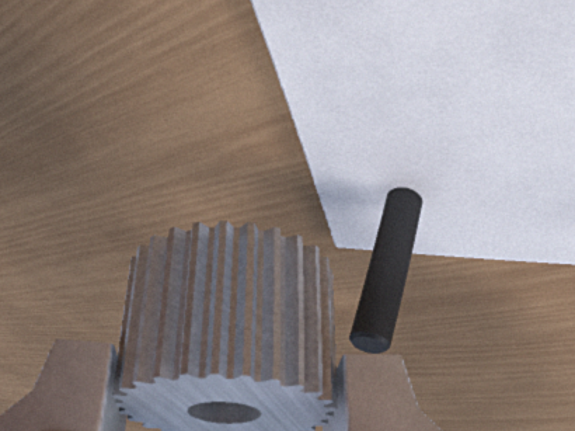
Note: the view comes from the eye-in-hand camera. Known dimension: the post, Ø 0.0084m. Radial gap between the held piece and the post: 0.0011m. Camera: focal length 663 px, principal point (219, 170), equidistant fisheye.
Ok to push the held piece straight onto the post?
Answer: Not yet. Tilt the held piece's tail end 17° left, pivoting on its leading end. Shift the held piece 27 mm right and 25 mm away from the camera. Then slide it straight on.
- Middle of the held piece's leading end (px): (230, 277)
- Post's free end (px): (368, 345)
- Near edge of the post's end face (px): (372, 338)
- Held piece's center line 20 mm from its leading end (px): (225, 395)
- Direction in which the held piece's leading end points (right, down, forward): [0.05, -0.78, 0.62]
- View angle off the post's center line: 64°
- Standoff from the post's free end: 8 mm
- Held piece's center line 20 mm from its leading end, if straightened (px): (185, 388)
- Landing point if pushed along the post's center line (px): (247, 236)
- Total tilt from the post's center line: 17°
